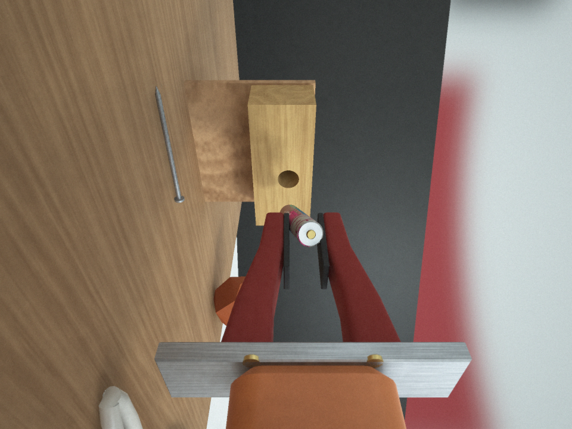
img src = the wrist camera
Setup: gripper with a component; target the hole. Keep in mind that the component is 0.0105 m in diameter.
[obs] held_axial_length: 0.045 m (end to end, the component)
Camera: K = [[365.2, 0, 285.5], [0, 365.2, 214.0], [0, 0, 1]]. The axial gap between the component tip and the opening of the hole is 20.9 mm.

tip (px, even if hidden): (289,214)
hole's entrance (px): (288,179)
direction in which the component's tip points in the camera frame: [-0.18, -0.17, 0.97]
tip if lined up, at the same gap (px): (288,203)
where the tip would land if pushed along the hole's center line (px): (289,190)
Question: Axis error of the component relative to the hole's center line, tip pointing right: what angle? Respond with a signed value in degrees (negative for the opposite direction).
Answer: -10.6
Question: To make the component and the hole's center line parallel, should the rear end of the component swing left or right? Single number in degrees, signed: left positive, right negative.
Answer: 10.6
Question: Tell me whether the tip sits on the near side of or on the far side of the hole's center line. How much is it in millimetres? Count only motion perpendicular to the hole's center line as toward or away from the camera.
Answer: 7 mm to the far side
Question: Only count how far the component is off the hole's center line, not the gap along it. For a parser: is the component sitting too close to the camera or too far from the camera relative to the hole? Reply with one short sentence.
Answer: It is too far from the camera.
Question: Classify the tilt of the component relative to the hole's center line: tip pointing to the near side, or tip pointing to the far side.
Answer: far side
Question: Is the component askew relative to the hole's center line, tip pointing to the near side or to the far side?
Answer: far side
